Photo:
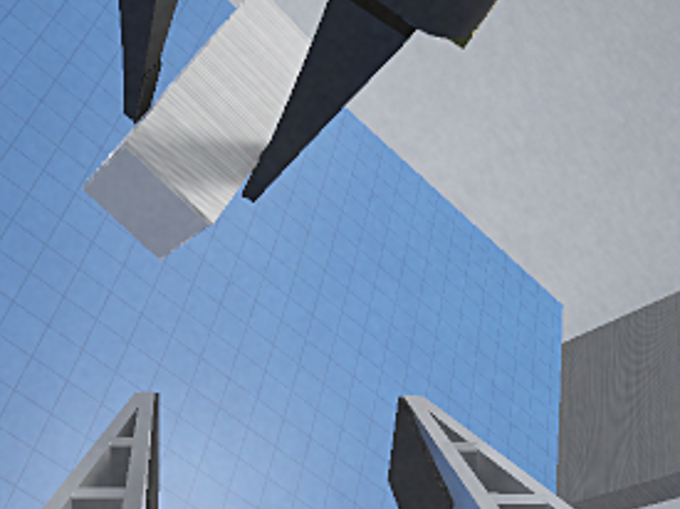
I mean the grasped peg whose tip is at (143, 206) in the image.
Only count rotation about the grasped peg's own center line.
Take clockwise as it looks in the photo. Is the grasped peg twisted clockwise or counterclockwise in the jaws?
clockwise

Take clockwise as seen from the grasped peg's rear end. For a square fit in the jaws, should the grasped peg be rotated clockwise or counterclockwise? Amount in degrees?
clockwise, 18°

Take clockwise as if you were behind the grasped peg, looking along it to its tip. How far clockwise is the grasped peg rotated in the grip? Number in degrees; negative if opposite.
-18
